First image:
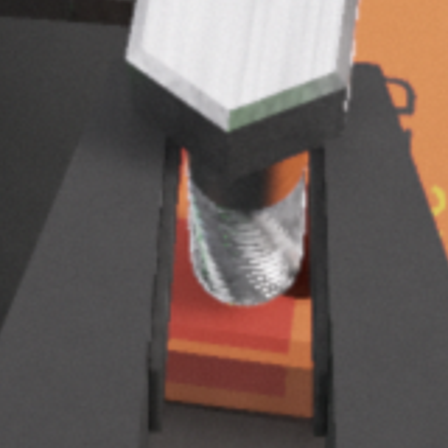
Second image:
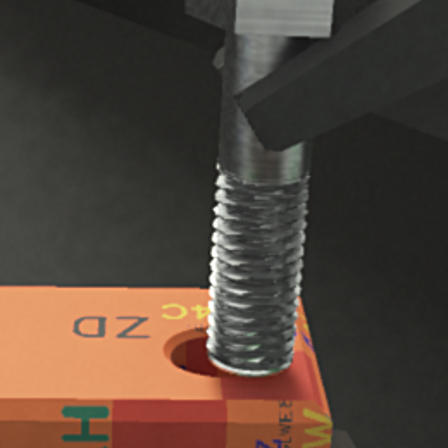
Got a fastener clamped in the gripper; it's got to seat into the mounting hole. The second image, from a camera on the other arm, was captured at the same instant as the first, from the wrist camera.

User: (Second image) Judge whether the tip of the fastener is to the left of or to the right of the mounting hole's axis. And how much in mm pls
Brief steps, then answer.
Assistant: Tip at (249, 358), mounting hole at (219, 350)
Gap along the axis ≈ 1.2 mm
Pushed straight in, it lands at (249, 369)
Its miss has a component of 30.9 px to the right
Scale that way ≈ 10.93 px/mm
Offset = 30.9 / 10.93 = 2.8 mm
Answer: 2.8 mm right
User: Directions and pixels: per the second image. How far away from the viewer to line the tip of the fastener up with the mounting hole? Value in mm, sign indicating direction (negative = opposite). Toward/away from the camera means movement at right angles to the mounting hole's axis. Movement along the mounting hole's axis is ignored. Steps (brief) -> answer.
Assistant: The second image: tip at (249, 358), mounting hole at (219, 350)
The first image: tip at (246, 256), mounting hole at (301, 236)
Let g be the gap along the axis, d the offset away from the second image's camera, and s the offset to the right in the second image
s ≈ 2.8 mm
In the second image it looks -0.5 mm out along the axis: 0.89 g + 0.45 d - 0.01 s = -0.5
In the first image it looks -3.8 mm across the axis (right is positive): 0.99 d - 0.12 s = -3.8
Solving: g = 1.2 mm, d = -3.5 mm
Answer: +3.5
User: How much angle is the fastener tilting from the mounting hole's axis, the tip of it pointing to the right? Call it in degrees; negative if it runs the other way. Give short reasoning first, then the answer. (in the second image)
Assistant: Tip at (249, 358)
30 mm back along its center line: (274, 26)
If it were straight, that would be at (267, 25)
The difference has a component of 7.1 px to the right
At about 12.51 px/mm, that's 7.1 / 12.51 = 0.6 mm
Its back end leans asin(0.6 / 30) = 1° that way, so its tip points to the left
Answer: -1
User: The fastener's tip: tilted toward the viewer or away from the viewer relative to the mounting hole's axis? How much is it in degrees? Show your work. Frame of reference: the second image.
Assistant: If it were straight, the fastener would be seen about 63° from end-on
It's seen about 62° from end-on
Its back end leans 63 - 62 = 1° toward the viewer, so its tip points away from the viewer
Answer: 1° away
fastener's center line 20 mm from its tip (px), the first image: (246, 143)
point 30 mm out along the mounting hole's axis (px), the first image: (318, 48)
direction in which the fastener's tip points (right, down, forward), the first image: [-0.02, 0.52, 0.86]
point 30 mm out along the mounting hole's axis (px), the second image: (232, 28)
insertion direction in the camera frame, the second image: [-0.02, 0.90, 0.43]
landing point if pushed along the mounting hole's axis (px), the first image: (246, 262)
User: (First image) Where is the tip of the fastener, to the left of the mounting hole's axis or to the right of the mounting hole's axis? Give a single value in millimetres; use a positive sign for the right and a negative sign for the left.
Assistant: -3.9
